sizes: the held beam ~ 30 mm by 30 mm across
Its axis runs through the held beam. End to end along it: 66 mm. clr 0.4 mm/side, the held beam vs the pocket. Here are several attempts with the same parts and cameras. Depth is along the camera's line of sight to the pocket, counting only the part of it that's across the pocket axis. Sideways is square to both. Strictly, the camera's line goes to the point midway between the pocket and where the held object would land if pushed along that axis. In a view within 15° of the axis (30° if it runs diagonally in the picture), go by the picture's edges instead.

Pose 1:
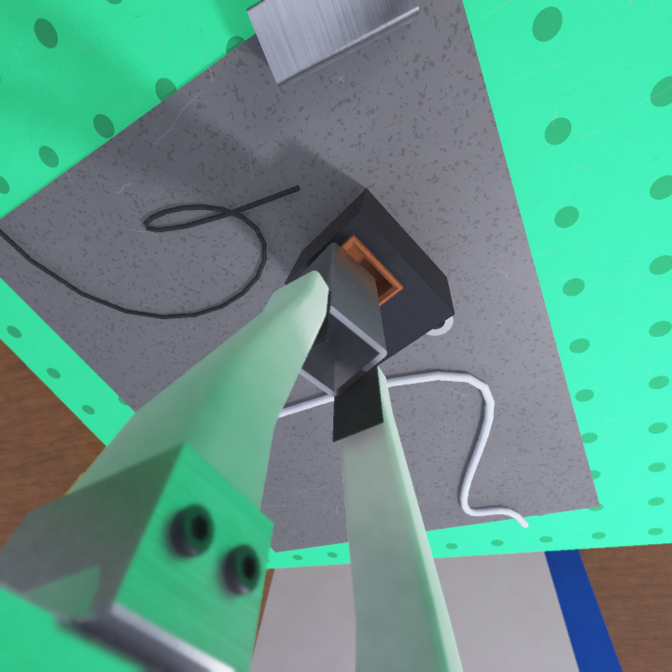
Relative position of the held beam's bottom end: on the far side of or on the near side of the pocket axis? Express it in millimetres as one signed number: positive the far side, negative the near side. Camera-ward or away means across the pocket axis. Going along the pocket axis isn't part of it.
-3

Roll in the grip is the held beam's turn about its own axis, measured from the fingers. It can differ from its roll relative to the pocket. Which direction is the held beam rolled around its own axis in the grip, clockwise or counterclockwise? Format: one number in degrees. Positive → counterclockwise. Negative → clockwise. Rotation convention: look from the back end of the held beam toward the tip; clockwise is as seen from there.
17.6

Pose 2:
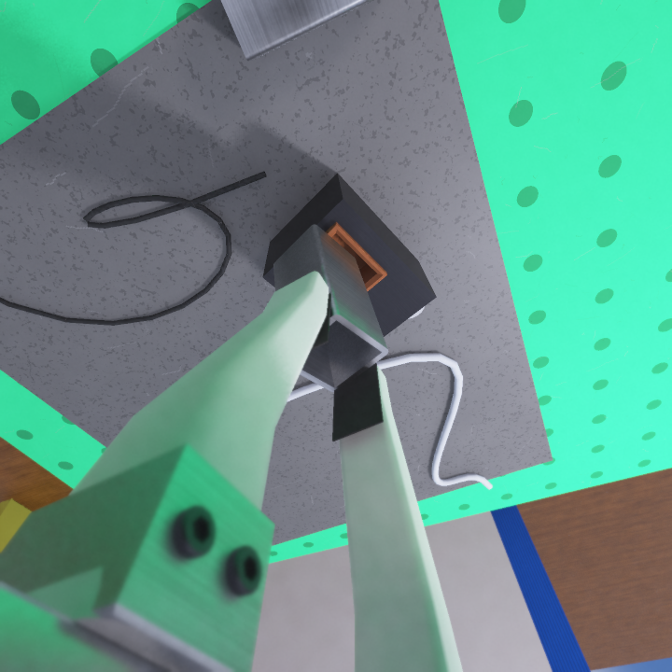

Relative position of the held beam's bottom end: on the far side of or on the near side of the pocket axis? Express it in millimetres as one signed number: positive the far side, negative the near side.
-9

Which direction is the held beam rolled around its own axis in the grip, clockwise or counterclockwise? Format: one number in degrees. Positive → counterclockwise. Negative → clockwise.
15.3

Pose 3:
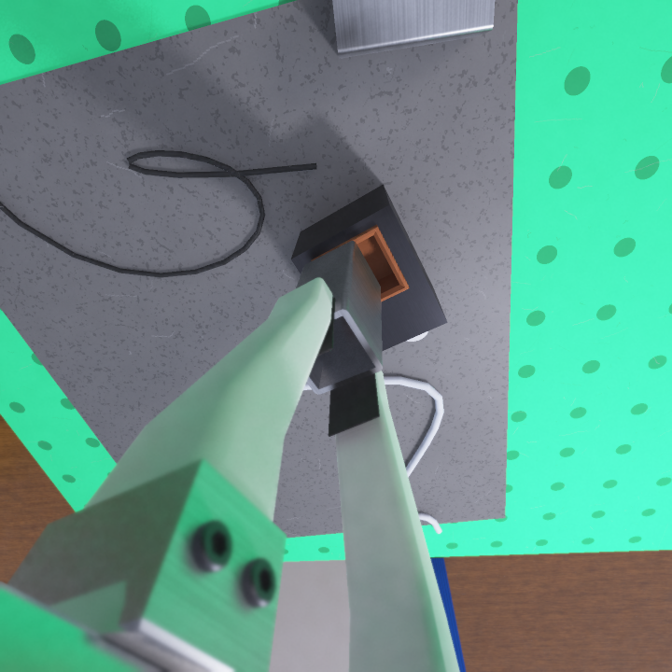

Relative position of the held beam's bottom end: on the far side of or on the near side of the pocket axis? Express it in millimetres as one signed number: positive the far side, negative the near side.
-2

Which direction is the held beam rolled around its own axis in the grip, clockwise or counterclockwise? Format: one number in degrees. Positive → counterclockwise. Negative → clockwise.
0.0

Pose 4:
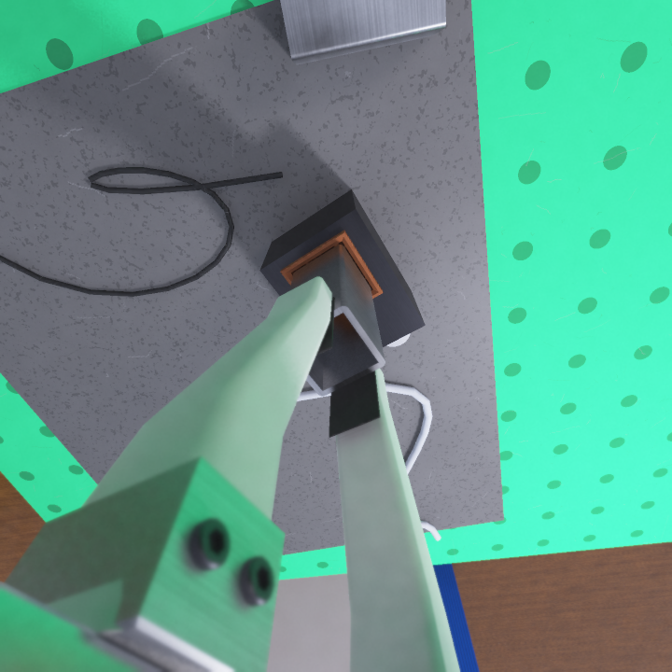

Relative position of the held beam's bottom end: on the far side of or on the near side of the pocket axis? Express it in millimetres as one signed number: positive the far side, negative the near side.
0

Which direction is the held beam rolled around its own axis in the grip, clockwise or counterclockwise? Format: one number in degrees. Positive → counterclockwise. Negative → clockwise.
2.6

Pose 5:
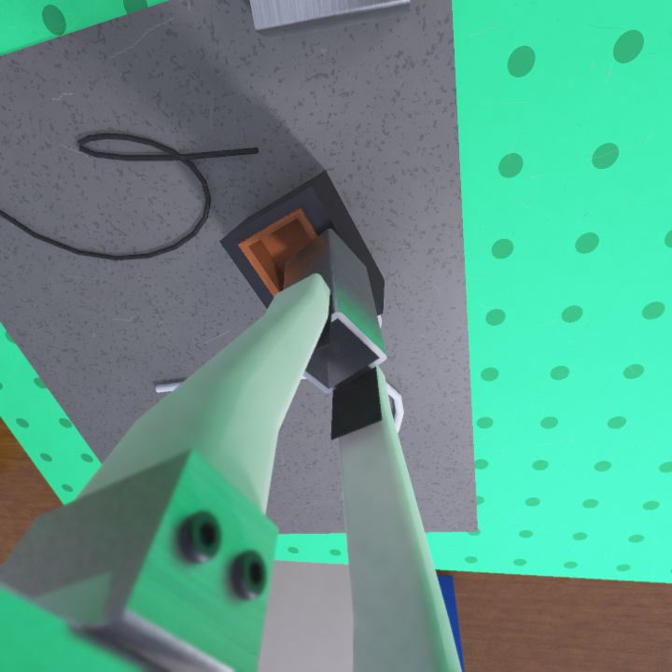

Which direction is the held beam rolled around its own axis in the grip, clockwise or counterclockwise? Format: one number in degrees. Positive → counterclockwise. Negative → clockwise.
9.7
